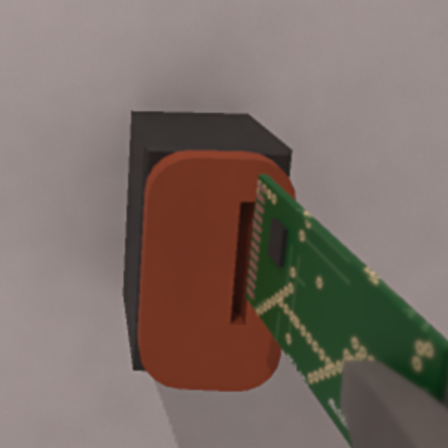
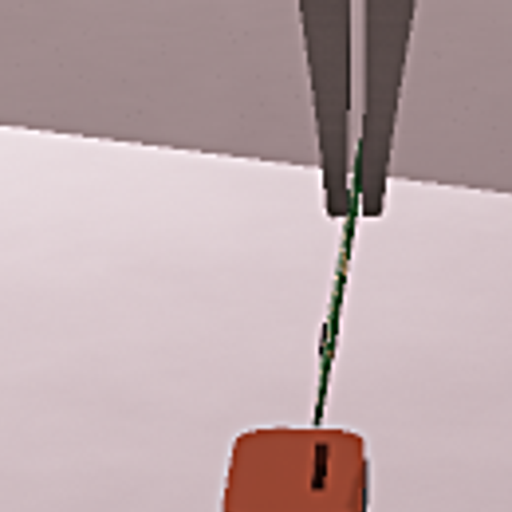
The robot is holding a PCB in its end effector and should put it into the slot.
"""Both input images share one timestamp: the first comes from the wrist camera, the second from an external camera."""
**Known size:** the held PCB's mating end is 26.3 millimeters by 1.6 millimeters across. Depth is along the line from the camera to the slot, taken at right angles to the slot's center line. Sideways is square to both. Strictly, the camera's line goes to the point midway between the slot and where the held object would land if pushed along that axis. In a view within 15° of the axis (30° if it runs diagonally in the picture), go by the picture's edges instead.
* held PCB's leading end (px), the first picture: [255, 237]
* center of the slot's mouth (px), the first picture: [242, 264]
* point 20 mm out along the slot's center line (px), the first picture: [265, 304]
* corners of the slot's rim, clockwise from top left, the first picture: [240, 201], [255, 201], [245, 324], [230, 324]
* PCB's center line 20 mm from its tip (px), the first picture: [299, 288]
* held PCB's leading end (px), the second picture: [318, 400]
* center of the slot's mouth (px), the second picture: [320, 466]
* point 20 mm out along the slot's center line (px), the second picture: [320, 383]
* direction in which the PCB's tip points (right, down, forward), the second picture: [-0.10, 0.77, 0.63]
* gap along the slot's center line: 12 mm
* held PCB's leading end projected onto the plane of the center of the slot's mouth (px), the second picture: [318, 449]
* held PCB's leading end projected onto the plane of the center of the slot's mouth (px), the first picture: [242, 217]
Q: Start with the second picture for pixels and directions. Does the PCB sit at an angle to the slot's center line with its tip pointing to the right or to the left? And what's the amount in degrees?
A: left, 8°
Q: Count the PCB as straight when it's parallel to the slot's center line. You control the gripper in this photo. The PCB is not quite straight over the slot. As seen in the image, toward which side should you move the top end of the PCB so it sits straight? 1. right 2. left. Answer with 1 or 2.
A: 2
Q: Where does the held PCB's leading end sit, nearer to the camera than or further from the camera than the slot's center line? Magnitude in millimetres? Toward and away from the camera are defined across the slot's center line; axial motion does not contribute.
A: further, 10 mm
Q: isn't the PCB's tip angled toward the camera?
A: no
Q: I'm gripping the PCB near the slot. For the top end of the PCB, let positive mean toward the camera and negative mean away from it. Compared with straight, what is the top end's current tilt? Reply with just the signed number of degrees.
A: 6
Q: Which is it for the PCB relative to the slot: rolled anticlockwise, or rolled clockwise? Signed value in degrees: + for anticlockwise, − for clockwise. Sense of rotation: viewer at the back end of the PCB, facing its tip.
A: +1
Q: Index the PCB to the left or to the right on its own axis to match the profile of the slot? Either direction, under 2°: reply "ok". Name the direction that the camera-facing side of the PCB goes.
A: ok
